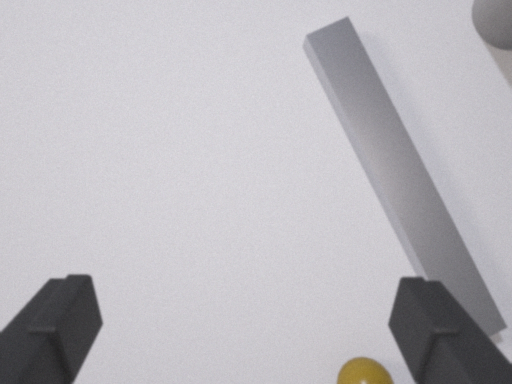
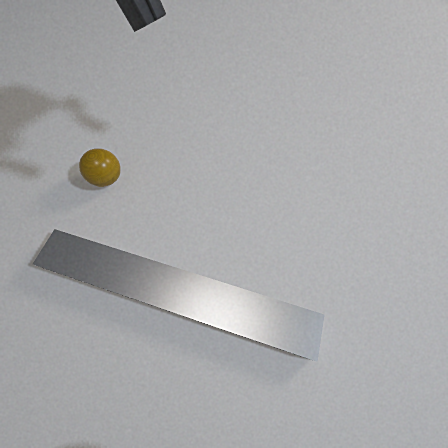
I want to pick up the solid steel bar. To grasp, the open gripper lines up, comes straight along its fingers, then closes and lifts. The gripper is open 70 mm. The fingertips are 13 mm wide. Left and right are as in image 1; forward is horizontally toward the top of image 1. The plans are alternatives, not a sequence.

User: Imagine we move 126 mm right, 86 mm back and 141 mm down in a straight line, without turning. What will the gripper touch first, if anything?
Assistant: The ball

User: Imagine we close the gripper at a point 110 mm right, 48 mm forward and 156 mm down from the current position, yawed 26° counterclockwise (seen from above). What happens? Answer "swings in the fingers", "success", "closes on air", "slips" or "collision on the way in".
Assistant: success

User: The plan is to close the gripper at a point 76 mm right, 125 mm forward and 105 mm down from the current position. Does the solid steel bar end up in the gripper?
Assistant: No.

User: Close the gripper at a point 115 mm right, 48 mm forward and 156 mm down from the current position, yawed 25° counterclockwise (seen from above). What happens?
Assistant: It's held firmly, and lifts cleanly.

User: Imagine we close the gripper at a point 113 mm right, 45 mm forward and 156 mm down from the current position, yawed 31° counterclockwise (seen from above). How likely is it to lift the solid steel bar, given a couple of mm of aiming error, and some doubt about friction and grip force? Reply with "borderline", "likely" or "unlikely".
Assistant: borderline

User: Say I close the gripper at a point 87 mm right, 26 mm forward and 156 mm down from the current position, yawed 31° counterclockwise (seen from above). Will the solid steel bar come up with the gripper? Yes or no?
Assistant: No

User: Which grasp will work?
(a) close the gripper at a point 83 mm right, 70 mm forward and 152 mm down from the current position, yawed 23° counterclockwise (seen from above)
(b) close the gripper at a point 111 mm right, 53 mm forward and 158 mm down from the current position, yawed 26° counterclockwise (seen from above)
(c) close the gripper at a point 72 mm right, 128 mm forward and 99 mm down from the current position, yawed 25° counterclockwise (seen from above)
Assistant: (b)
